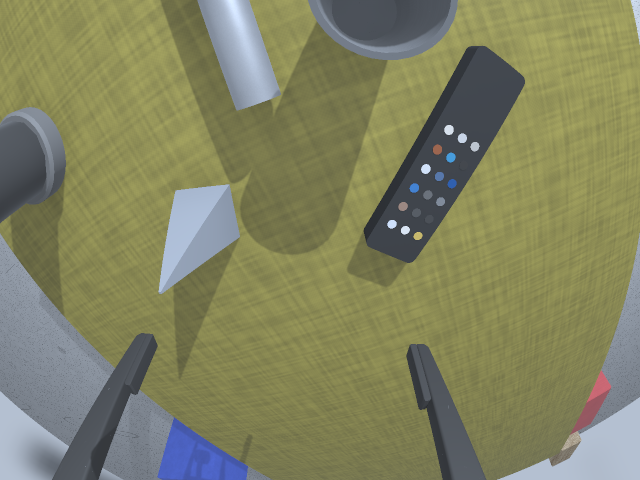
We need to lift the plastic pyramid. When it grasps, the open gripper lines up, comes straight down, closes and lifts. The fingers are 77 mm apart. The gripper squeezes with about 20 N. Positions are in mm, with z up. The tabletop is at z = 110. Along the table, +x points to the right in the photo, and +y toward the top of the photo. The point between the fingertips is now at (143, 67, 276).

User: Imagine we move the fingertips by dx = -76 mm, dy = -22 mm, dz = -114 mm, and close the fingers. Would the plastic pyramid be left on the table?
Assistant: Yes
